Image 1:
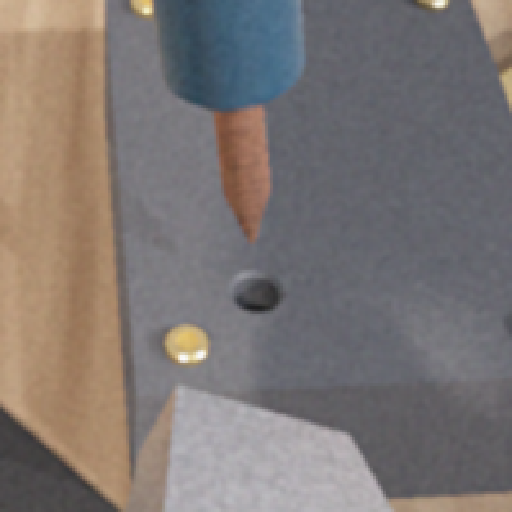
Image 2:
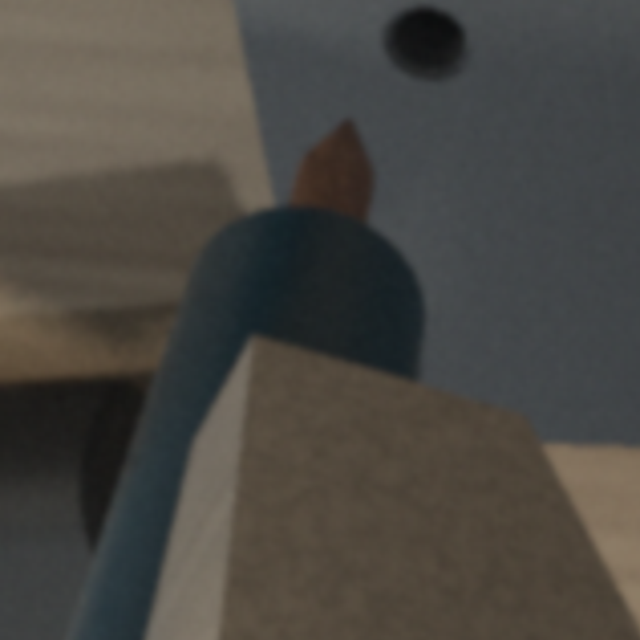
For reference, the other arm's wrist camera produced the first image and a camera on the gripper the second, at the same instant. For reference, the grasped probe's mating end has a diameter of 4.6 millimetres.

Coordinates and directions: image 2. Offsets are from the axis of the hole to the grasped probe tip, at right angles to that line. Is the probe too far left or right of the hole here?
left
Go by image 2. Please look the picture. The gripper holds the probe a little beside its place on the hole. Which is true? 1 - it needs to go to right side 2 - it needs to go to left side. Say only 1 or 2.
1
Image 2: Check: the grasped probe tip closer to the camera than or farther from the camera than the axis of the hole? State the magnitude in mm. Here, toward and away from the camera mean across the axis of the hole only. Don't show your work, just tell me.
0.5 mm closer
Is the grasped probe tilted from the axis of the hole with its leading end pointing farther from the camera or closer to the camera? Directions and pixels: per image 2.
Farther
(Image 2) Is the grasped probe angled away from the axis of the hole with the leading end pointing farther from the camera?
Yes
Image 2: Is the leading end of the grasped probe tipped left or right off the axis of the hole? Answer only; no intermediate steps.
Left
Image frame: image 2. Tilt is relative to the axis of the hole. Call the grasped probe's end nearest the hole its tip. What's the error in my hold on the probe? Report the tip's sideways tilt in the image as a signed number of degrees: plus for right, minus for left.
-3°
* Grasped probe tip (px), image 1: (251, 241)
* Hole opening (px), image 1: (256, 291)
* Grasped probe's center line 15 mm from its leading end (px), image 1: (238, 121)
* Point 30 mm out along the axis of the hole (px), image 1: (283, 80)
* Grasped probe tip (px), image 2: (348, 123)
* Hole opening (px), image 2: (427, 42)
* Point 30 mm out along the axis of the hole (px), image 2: (335, 352)
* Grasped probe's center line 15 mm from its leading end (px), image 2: (319, 249)
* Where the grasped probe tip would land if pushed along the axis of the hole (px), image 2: (382, 21)
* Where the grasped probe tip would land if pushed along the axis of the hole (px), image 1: (243, 312)
